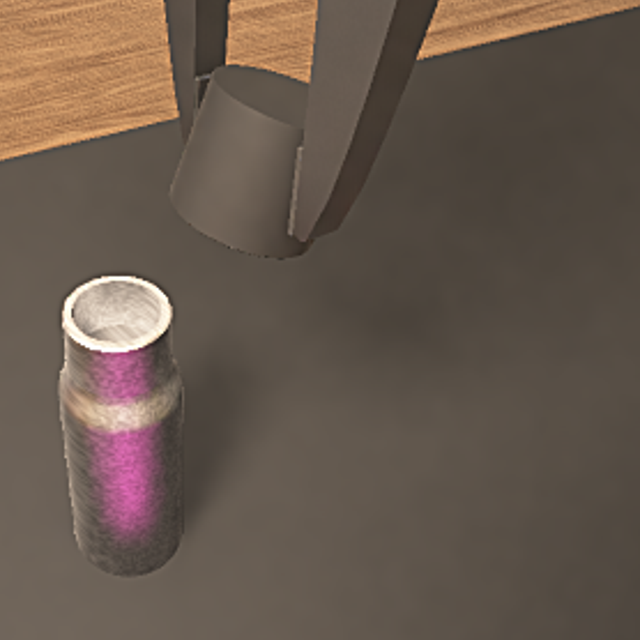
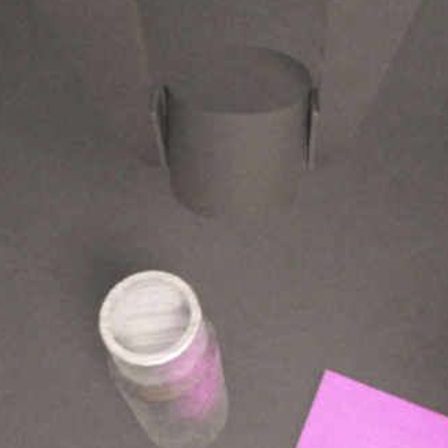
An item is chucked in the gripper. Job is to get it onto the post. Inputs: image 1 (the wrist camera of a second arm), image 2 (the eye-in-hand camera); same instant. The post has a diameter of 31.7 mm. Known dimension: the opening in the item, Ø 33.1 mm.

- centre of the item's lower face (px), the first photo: (240, 215)
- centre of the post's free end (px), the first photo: (116, 310)
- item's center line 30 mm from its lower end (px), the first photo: (287, 103)
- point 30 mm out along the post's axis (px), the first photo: (111, 226)
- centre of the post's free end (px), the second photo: (149, 315)
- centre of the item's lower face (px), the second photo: (235, 181)
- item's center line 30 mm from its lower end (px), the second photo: (238, 81)
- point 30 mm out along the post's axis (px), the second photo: (132, 271)
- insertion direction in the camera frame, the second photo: [0.00, 0.50, 0.87]
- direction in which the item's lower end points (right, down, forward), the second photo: [-0.05, 0.76, 0.65]
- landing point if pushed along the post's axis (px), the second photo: (241, 256)
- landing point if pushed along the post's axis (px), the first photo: (233, 344)

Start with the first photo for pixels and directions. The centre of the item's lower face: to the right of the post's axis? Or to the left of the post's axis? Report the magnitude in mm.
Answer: right, 32 mm

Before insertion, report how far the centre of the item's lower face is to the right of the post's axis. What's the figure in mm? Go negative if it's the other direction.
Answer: 32

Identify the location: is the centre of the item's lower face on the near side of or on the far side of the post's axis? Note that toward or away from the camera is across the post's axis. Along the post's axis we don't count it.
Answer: near side

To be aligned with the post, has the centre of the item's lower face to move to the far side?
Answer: yes

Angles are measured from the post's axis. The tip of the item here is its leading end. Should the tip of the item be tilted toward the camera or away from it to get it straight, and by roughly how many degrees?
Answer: Away from the camera, 8°

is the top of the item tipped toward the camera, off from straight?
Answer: no

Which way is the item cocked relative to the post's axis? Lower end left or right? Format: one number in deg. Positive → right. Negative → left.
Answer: -18

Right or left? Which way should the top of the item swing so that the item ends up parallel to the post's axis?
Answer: left
